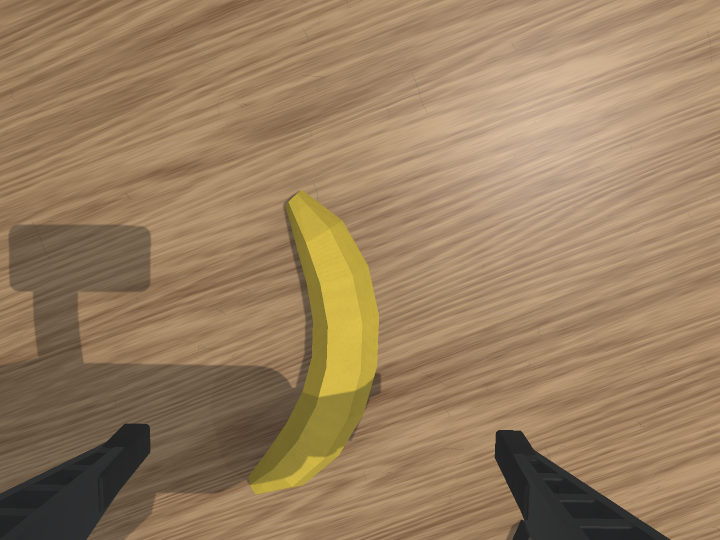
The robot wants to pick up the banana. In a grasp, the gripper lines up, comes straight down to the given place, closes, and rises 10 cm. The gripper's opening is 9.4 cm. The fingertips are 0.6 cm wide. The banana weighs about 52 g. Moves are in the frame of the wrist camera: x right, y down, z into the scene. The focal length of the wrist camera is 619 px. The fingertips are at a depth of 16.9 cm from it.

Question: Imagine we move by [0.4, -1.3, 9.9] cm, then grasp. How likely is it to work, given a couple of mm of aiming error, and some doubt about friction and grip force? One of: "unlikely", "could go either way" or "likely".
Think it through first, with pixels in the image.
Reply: Open fingertips: [236, 346] and [453, 350]
Their height above the table: 0.6 cm
Way in: clear.
The fingers overlap it by 1.8 cm from their tips.
Width at the pads: 2.7 cm
Once gripped, the pads press on it head-on.
Weight: about 52 g
Center of mass: [327, 358], 0.6 cm horizontally from the middle of where it's gripped
The pads can hold that.
Answer: likely
